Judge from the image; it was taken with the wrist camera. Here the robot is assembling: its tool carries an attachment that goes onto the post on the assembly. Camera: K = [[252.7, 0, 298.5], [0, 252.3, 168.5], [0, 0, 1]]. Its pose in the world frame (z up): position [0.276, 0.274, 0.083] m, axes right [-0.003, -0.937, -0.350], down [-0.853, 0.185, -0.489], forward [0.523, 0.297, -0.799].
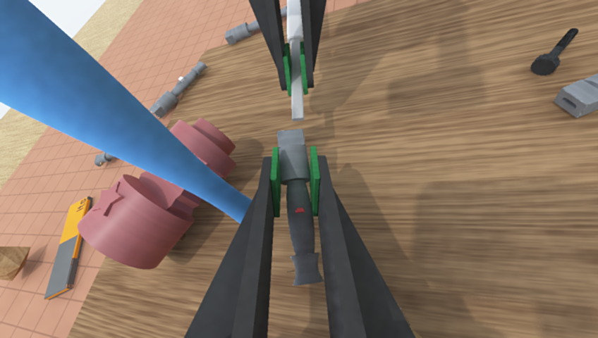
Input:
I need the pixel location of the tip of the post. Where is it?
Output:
[298, 119]

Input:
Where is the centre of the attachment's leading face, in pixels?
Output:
[290, 133]

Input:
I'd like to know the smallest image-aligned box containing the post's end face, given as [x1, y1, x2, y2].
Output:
[291, 117, 304, 121]

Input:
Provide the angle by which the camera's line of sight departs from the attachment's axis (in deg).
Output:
64

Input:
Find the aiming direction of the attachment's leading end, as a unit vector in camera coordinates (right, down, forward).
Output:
[-0.12, -0.95, 0.30]

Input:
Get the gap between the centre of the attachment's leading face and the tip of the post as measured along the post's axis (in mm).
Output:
7.8

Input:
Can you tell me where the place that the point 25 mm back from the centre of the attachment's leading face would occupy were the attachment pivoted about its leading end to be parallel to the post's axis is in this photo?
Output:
[290, 181]

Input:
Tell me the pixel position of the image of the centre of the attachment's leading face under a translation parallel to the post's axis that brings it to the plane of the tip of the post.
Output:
[289, 120]

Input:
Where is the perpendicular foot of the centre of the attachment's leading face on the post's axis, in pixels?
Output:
[298, 132]

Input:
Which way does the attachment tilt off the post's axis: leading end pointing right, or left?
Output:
Left

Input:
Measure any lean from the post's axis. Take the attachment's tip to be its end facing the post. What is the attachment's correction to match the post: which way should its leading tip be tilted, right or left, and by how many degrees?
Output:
Right, 6 degrees

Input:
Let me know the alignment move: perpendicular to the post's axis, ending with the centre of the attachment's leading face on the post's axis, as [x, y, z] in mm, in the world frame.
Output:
[0.1, -4.0, -0.8]

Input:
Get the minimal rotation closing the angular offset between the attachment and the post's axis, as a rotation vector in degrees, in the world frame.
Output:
[0, 12, -2]

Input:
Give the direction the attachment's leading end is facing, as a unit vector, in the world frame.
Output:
[0.96, 0.03, 0.27]

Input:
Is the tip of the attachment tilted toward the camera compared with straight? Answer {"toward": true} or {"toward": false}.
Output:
{"toward": true}

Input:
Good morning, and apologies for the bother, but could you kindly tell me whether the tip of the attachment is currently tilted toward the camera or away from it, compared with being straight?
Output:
Toward

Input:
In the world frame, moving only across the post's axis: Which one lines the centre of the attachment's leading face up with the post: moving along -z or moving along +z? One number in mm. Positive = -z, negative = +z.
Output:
+0.8

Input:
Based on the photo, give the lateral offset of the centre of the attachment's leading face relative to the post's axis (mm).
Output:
4.1

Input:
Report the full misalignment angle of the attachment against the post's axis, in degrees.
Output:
12
